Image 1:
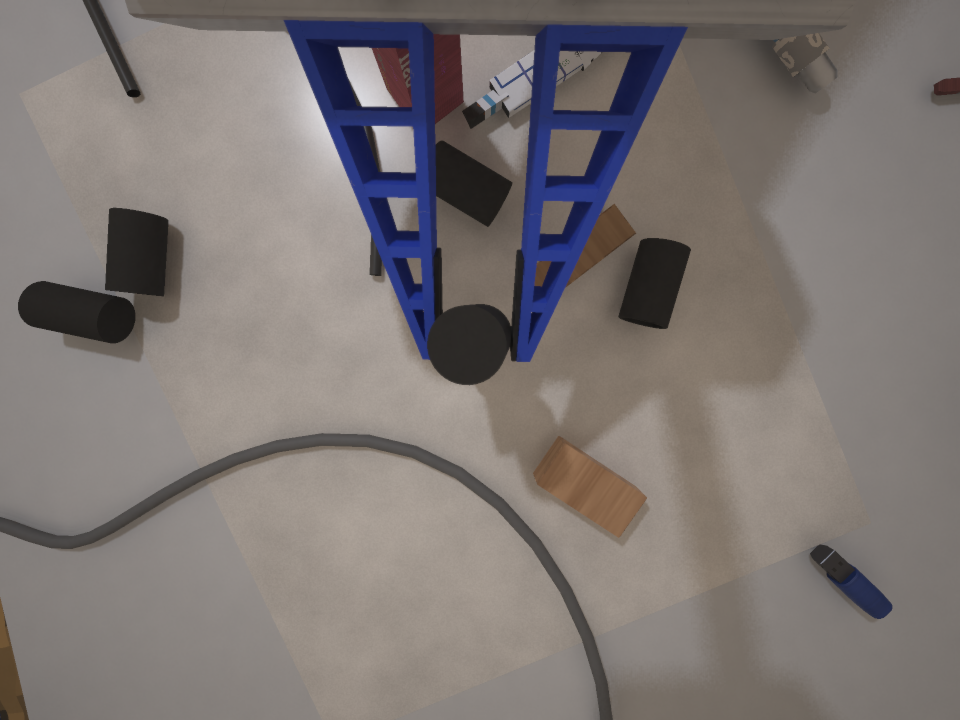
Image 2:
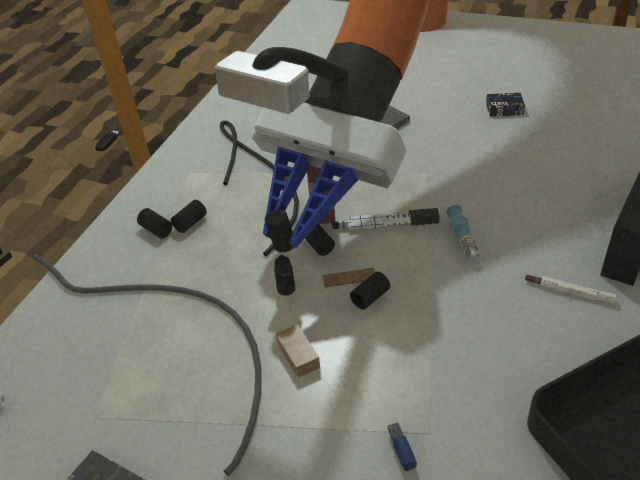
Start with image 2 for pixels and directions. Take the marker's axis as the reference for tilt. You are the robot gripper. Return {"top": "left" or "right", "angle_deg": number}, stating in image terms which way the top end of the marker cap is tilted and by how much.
{"top": "left", "angle_deg": 8}

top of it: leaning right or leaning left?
left

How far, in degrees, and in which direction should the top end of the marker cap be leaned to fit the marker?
8° to the right

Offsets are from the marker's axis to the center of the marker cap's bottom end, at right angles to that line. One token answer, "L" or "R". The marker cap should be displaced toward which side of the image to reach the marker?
L

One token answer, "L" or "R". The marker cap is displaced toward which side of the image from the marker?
R

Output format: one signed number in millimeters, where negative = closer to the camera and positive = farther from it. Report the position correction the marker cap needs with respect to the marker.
-1

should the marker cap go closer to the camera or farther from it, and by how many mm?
closer to the camera, 1 mm

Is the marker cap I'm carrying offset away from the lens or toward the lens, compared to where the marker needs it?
It's offset away from the lens.
